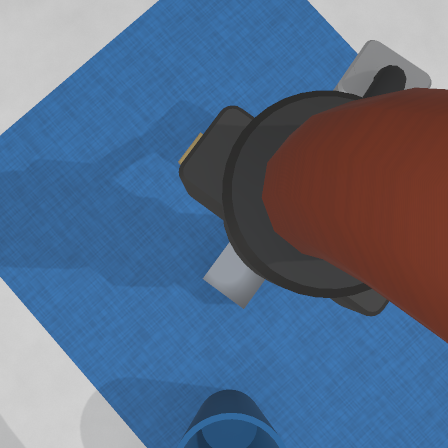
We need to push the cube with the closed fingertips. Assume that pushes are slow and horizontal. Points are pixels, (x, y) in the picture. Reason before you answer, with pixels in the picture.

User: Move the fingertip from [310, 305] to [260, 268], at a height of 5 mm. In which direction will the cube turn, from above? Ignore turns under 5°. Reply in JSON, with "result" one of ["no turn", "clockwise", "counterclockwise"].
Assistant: Center of mass: [237, 272]
Looking along the push, its line passes 13 mm right of the center of mass.
Pushing on the right turns it counterclockwise.
Answer: {"result": "counterclockwise"}
